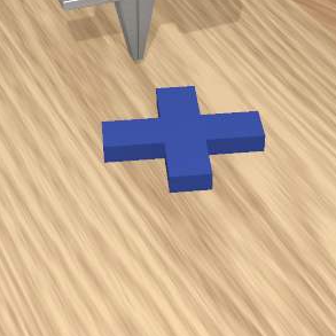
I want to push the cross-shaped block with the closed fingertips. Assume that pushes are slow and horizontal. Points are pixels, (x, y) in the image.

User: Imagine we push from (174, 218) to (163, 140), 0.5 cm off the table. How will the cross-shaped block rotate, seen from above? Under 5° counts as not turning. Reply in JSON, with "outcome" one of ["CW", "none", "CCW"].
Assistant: {"outcome": "CW"}
